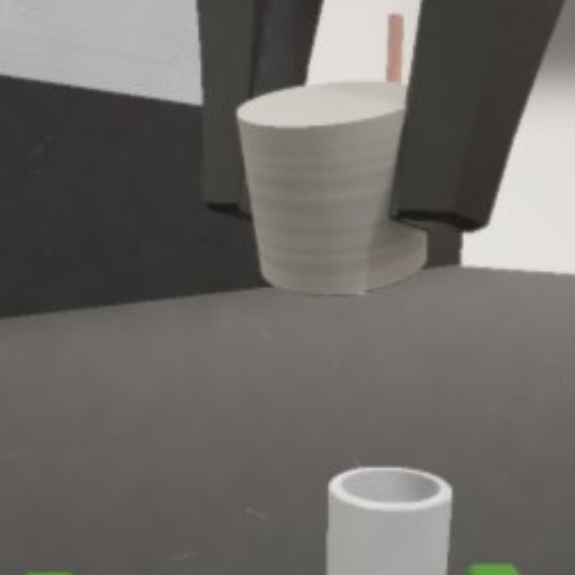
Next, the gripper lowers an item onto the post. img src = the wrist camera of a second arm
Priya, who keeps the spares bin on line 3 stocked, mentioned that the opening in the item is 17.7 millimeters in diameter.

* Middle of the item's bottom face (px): (344, 261)
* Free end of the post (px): (390, 485)
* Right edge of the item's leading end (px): (427, 255)
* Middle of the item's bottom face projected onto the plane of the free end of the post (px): (338, 479)
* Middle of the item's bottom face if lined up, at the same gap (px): (400, 264)

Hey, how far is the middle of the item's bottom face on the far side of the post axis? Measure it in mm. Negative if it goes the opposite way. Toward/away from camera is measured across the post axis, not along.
+2

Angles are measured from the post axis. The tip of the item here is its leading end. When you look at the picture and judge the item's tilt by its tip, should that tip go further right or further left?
The tip should go further left.

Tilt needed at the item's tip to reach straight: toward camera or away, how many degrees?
Toward, 18.2°

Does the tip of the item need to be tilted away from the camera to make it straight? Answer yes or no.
no
